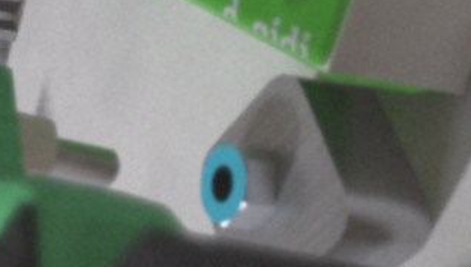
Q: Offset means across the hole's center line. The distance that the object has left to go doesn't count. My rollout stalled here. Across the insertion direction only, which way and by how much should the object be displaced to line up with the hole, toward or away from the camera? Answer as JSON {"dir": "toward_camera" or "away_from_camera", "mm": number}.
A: {"dir": "away_from_camera", "mm": 4.8}

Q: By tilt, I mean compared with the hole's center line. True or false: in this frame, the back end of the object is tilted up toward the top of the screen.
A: True
